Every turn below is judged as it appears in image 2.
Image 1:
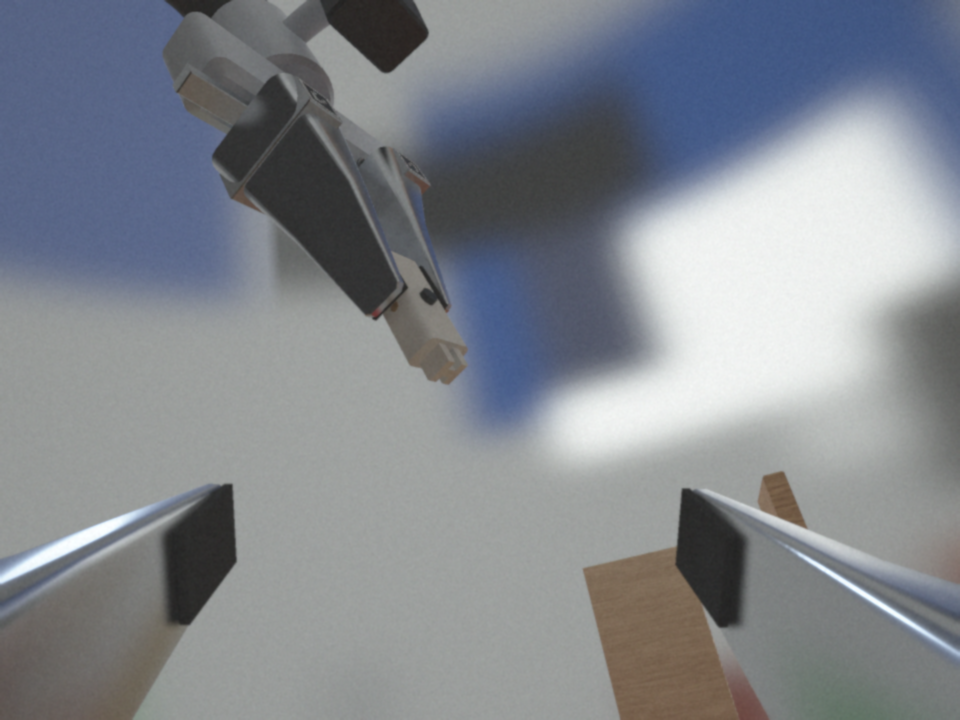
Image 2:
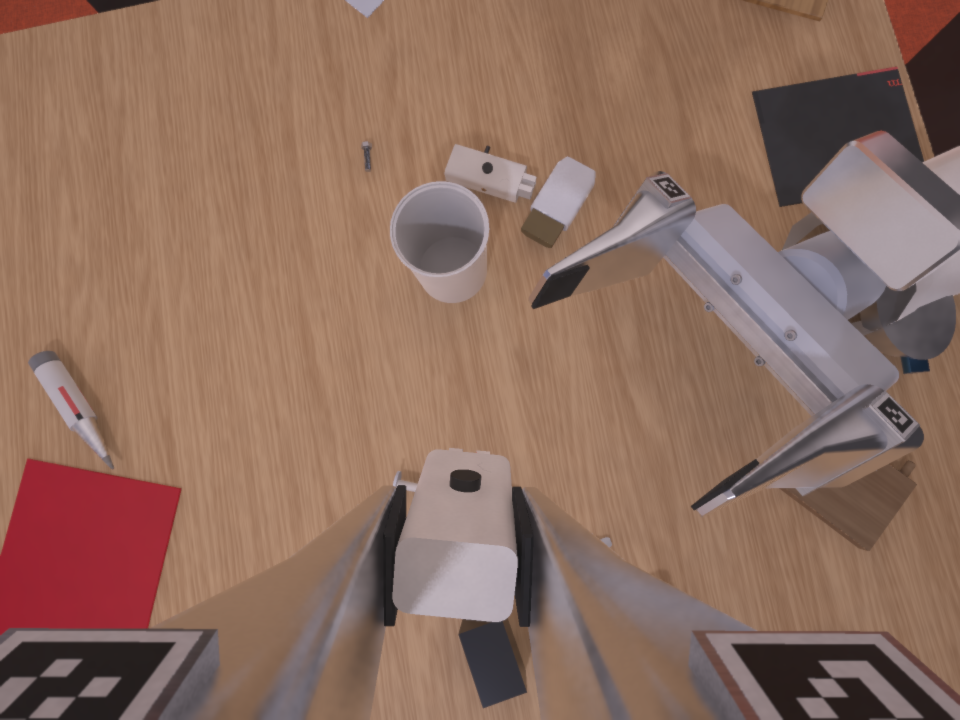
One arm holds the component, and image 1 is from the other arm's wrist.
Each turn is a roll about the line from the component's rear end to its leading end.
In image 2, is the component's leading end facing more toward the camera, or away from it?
Away

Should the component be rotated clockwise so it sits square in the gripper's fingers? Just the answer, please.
No
